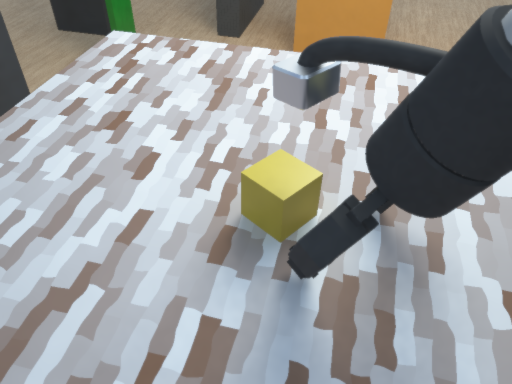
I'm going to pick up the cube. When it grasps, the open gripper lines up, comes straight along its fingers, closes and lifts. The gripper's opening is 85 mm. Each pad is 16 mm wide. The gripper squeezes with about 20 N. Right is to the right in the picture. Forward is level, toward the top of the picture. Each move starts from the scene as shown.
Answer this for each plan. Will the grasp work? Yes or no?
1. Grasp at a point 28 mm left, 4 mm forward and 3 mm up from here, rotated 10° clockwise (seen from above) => No
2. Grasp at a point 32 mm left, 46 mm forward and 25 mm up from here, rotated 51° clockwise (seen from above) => No
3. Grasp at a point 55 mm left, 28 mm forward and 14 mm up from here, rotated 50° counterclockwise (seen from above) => Yes
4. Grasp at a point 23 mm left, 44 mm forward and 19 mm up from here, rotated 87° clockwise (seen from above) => Yes
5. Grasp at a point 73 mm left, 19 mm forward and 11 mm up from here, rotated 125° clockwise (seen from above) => No
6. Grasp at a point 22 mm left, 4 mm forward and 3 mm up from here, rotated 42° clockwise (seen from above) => No
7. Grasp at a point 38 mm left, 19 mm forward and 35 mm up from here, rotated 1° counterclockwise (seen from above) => Yes
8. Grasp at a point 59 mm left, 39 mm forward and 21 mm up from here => Yes
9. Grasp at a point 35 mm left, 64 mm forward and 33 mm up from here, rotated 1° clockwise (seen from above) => No
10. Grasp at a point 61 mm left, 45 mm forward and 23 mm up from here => Yes
